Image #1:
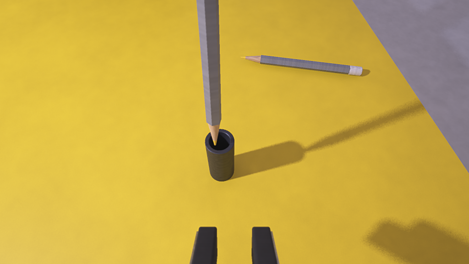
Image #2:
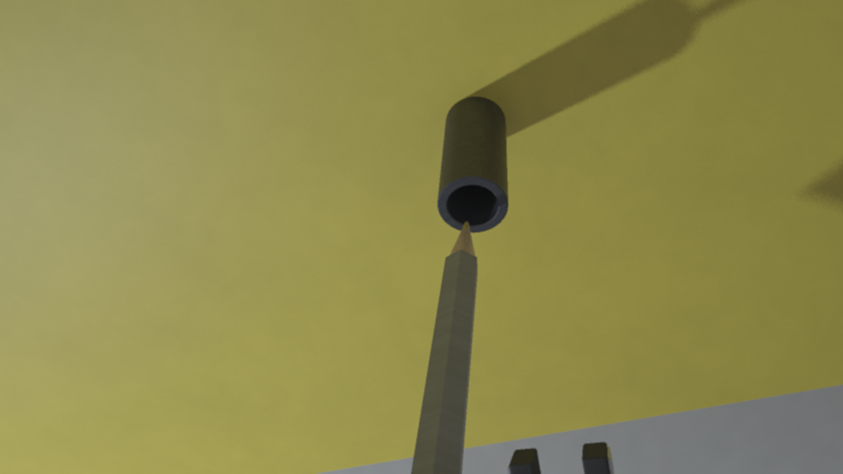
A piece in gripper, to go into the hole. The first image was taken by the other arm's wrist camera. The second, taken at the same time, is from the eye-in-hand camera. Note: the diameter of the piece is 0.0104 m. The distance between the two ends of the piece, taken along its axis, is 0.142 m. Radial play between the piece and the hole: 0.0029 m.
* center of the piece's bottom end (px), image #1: (215, 144)
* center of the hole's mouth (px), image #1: (219, 140)
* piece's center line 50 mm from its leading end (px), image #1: (212, 89)
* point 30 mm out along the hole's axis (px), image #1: (217, 116)
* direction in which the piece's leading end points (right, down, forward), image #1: [-0.02, 0.69, 0.72]
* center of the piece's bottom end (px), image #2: (466, 223)
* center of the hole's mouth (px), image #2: (472, 206)
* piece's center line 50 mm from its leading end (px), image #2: (455, 319)
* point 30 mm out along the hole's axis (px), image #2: (470, 271)
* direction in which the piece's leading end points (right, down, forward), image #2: [0.12, -0.51, 0.86]
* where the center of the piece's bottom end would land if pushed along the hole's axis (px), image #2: (466, 219)
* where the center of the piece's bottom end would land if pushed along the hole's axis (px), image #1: (215, 146)

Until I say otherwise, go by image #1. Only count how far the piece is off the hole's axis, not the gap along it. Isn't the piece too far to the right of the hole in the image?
No

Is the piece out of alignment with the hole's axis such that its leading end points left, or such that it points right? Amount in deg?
left, 1.9°

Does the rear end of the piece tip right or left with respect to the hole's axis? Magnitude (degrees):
right, 1.9°

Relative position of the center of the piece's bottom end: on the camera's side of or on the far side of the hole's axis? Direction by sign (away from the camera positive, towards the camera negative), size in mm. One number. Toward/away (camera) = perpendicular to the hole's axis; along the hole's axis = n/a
-4.2

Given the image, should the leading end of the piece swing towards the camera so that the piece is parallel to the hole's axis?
no

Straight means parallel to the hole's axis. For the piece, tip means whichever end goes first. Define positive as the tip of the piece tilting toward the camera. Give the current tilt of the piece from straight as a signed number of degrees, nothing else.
9.7

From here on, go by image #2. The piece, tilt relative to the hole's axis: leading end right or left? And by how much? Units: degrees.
right, 2.0°

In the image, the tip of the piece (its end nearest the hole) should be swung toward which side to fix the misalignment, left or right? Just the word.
left

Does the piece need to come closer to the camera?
Yes.
